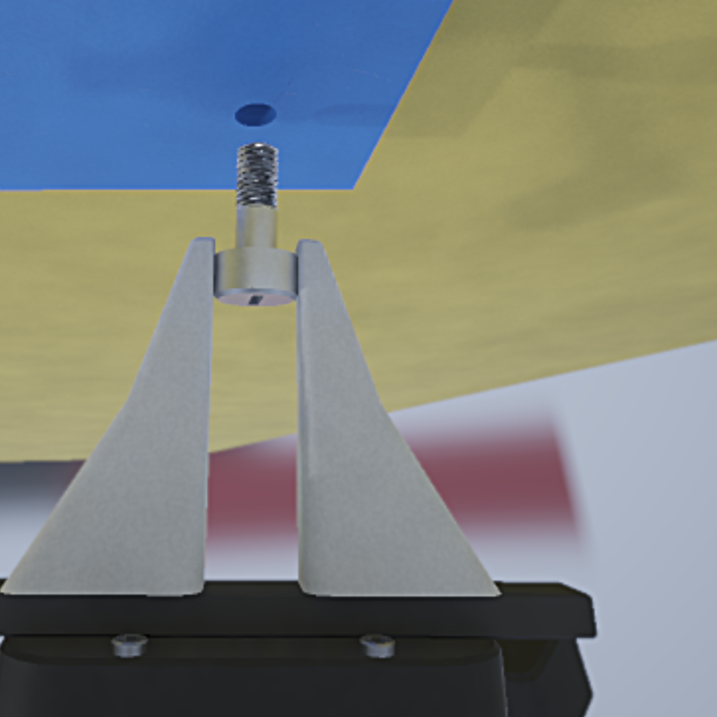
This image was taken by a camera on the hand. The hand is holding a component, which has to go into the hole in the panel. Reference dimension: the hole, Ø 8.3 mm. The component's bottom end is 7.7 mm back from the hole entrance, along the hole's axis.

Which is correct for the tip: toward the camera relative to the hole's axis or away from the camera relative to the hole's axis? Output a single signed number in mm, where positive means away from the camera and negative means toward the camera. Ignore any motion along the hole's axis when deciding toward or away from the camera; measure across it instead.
0.1
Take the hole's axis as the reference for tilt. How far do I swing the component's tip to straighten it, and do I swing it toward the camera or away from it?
7°, away from the camera
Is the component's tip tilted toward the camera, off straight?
Yes.
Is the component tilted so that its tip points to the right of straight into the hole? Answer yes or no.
yes
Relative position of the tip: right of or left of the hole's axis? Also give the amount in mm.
left, 0.1 mm
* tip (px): (257, 149)
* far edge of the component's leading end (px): (258, 157)
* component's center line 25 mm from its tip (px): (255, 278)
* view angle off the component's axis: 67°
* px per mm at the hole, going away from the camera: 2.8
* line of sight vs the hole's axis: 57°
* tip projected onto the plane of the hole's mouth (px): (255, 115)
